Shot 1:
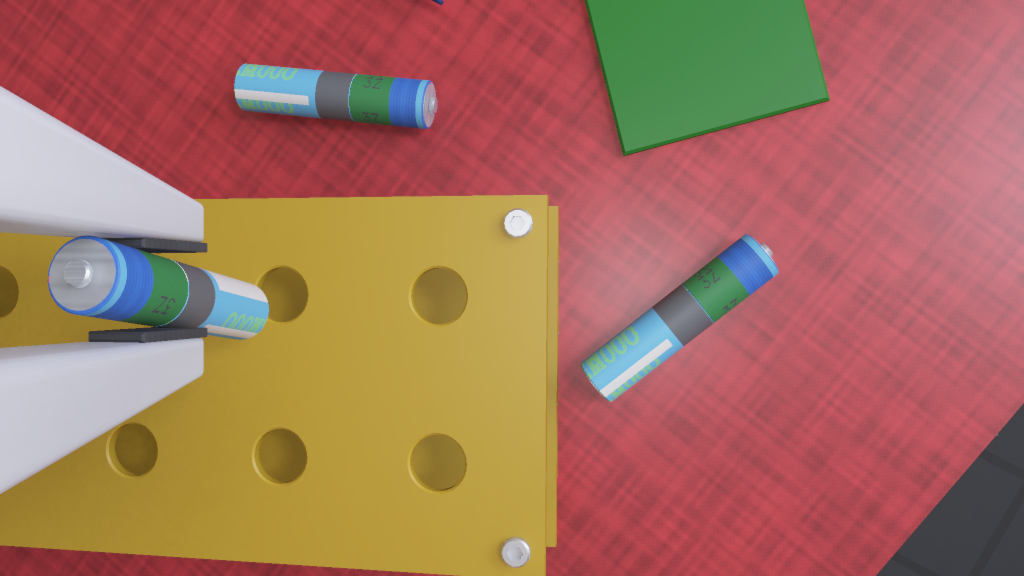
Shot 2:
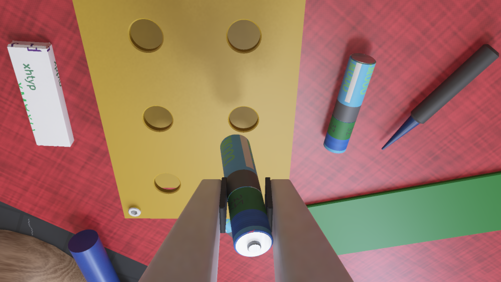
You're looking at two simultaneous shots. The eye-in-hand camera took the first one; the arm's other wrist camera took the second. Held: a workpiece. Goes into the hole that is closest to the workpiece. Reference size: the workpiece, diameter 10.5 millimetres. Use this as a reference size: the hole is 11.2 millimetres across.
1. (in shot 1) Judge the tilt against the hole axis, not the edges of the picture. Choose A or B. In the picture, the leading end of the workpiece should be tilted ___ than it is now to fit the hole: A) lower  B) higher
B
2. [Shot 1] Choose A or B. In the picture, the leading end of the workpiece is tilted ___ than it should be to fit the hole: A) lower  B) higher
A
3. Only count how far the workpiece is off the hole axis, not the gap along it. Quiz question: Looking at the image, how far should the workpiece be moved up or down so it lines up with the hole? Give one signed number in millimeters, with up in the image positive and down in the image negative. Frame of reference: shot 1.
+3 mm
